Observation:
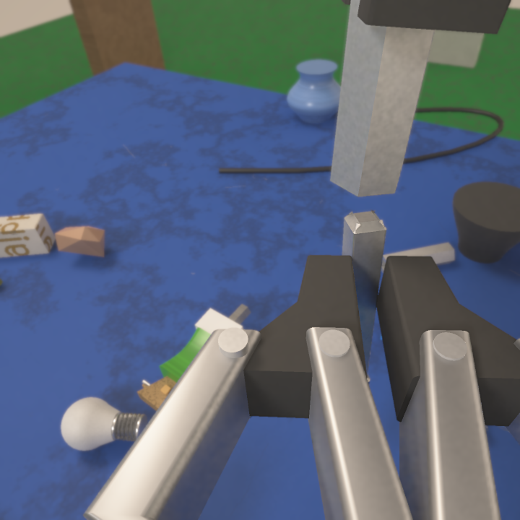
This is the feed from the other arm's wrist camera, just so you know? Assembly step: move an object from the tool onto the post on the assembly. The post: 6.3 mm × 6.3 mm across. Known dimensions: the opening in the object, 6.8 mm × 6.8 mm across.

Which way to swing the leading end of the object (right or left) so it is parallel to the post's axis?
right
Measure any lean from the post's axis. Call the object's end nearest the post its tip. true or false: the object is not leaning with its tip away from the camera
false
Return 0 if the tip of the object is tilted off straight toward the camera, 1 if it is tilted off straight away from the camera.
1
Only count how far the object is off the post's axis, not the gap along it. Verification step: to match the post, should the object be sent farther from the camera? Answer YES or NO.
NO
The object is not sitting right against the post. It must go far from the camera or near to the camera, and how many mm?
Near to the camera, by 3.5 mm.
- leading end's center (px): [365, 178]
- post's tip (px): [365, 216]
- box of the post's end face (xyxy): [347, 208, 384, 225]
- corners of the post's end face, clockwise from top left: [347, 211], [374, 208], [384, 222], [356, 225]
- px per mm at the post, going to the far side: 2.7
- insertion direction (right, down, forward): [0.07, 0.81, 0.59]
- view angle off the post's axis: 59.8 degrees
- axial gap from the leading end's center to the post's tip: 6.0 mm
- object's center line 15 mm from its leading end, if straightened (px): [372, 95]
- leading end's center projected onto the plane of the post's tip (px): [362, 207]
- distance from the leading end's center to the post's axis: 3.6 mm
